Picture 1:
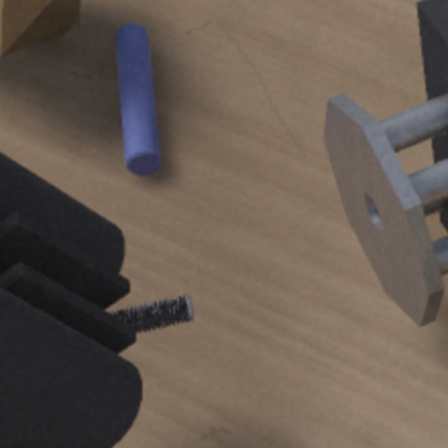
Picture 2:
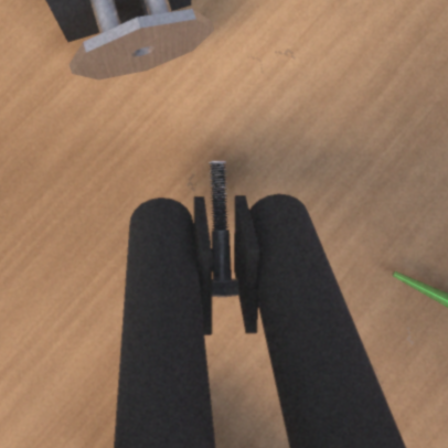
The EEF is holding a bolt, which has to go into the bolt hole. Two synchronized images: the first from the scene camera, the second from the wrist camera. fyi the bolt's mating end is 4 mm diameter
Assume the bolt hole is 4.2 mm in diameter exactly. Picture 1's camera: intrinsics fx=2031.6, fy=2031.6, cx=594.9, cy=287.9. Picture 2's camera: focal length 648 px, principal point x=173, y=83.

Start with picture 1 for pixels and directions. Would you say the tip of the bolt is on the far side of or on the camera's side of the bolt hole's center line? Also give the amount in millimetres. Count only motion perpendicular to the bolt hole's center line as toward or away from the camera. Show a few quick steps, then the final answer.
Picture 1: tip at x=191, y=307, bolt hole at x=373, y=211
Picture 2: tip at x=217, y=161, bolt hole at x=142, y=51
Let g be the gap along the axis, d the offset away from picture 1's camera, and s the offset downward in picture 1
s ≈ 2.5 mm
In picture 1 it looks 26.6 mm out along the axis: 0.97 g + 0.23 d = 26.6
In picture 2 it looks 7.9 mm across the axis (right is positive): -0.69 d + 0.72 s = 7.9
Solving: g = 29.5 mm, d = -8.8 mm
So: 8.8 mm to the camera's side
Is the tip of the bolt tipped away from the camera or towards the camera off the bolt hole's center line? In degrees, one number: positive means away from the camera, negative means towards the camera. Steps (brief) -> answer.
If it were straight, the bolt would be seen about 82° from end-on
It's seen about 95° from end-on
Its tail end leans 95 - 82 = 13° away from the camera, so its tip points towards the camera
So: -13
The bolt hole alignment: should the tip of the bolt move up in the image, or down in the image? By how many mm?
2.5 mm up
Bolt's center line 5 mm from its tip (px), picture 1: x=153, y=315
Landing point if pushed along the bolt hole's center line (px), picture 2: x=174, y=35
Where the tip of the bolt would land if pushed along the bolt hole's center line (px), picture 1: x=394, y=223
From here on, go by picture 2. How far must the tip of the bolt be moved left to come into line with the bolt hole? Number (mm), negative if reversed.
8.0
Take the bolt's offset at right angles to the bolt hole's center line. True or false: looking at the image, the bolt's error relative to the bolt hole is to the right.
True
